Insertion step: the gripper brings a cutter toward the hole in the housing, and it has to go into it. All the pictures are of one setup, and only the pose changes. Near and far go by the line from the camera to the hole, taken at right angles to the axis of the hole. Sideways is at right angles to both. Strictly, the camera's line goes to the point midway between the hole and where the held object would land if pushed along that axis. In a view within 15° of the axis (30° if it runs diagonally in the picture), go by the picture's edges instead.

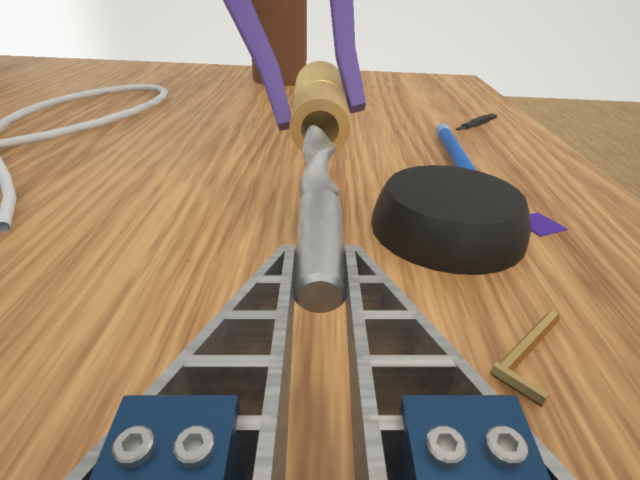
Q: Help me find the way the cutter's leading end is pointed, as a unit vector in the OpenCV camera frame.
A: [0.00, -0.60, 0.80]
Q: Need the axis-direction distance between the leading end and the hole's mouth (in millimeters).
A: 9.0 mm

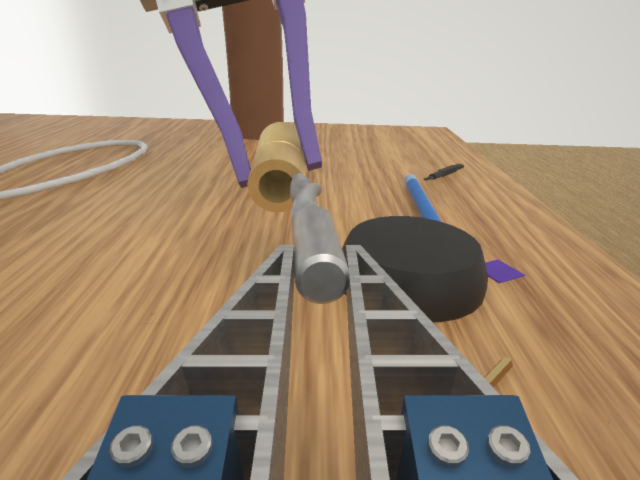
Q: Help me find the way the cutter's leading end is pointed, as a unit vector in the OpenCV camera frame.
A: [-0.08, -0.36, 0.93]
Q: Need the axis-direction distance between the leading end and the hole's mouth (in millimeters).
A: 7.2 mm

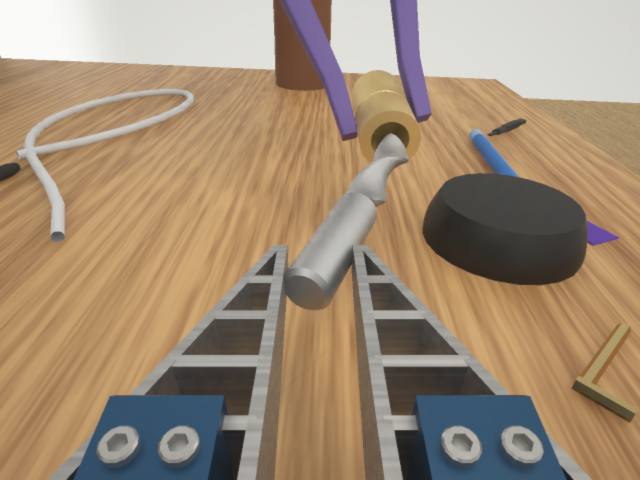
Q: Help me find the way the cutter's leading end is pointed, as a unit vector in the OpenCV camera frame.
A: [0.37, -0.54, 0.76]
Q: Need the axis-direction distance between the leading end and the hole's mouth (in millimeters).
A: 10.9 mm

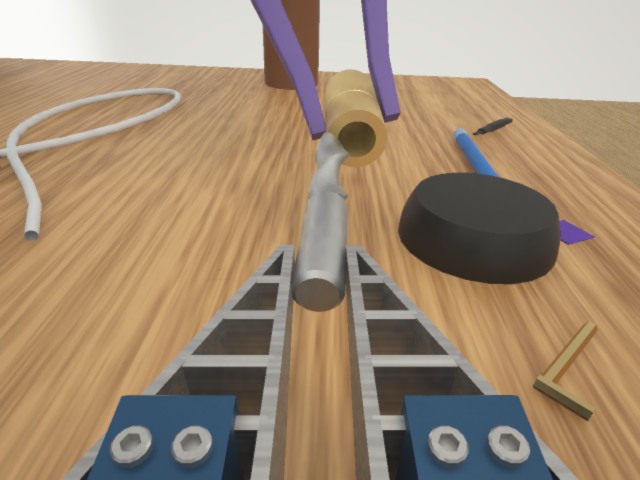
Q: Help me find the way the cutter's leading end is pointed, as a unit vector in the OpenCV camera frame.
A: [0.07, -0.56, 0.82]
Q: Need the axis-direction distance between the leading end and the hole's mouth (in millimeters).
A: 6.1 mm
